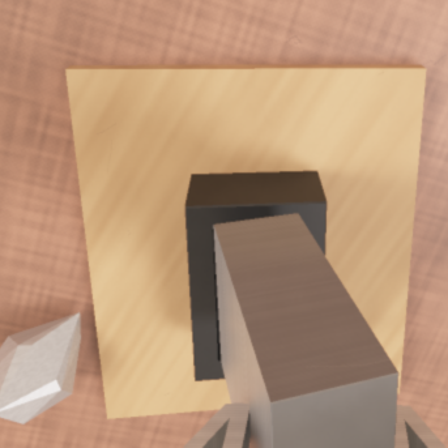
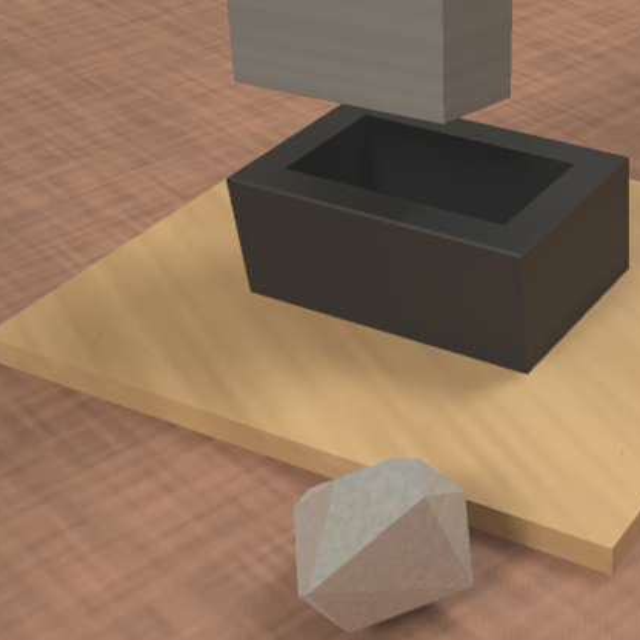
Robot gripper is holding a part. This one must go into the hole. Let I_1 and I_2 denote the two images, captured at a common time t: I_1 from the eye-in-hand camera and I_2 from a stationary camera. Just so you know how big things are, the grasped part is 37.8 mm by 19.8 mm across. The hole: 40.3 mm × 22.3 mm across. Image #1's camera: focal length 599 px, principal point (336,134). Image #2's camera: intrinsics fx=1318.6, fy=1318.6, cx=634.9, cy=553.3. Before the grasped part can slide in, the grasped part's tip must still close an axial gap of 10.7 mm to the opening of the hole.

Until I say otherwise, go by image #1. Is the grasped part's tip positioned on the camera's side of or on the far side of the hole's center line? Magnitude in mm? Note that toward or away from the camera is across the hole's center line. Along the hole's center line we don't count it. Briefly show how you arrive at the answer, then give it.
Image #1: leading end at (258,289), hole at (258,295)
Image #2: leading end at (373,90), hole at (430,166)
Let g be the gap along the axis, d the offset away from image #1's camera, and s the offset to the right in image #1
s ≈ 0.2 mm
In image #1 it looks -1.6 mm out along the axis: 0.56 g + 0.83 d = -1.6
In image #2 it looks 11.9 mm out along the axis: 0.9 g - 0.24 d + 0.37 s = 11.9
Solving: g = 10.7 mm, d = -9.1 mm
=> Camera's side, 9.1 mm
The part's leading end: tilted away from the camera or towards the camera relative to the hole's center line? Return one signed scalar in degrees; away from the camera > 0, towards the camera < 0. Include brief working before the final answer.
Leading end at (258,289)
30 mm back along its center line: (290,370)
If it were straight, that would be at (262,376)
The difference has a component of 2.0 px towards the camera
At about 4.12 px/mm, that's 2.0 / 4.12 = 0.5 mm
Its rear end leans asin(0.5 / 30) = 1° that way, so its leading end points away from the camera
=> 1
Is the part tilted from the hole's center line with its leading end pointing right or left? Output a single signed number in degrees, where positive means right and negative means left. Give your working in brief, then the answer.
Leading end at (258,289)
30 mm back along its center line: (290,370)
If it were straight, that would be at (262,376)
The difference has a component of 27.8 px right
At about 5.13 px/mm, that's 27.8 / 5.13 = 5.4 mm
Its rear end leans asin(5.4 / 30) = 10° that way, so its leading end points left
=> -10
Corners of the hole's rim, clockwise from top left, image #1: (212,229), (301,226), (299,355), (217,361)
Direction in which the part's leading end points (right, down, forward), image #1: [-0.32, -0.30, 0.90]
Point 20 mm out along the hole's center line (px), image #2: (417,41)
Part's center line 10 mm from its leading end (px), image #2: (371,22)
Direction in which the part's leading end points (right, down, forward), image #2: [-0.07, 0.84, 0.54]
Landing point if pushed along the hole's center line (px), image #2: (381,154)
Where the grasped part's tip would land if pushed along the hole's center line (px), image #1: (257,265)
